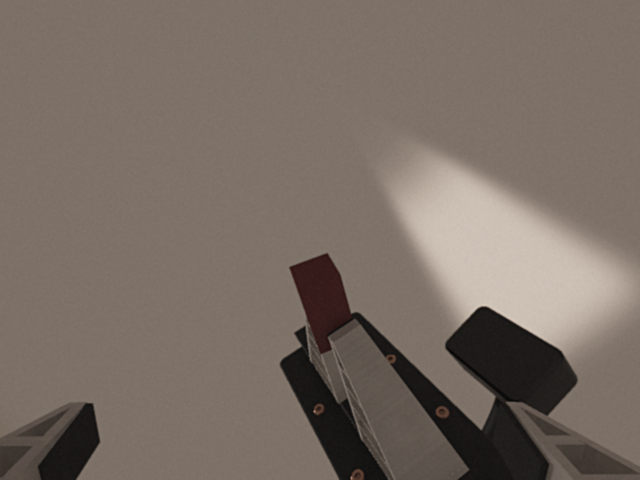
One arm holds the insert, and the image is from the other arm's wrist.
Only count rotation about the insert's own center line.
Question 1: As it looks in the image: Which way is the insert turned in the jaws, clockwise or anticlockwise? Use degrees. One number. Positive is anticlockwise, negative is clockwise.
-10

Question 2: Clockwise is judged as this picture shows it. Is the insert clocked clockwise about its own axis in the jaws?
Yes
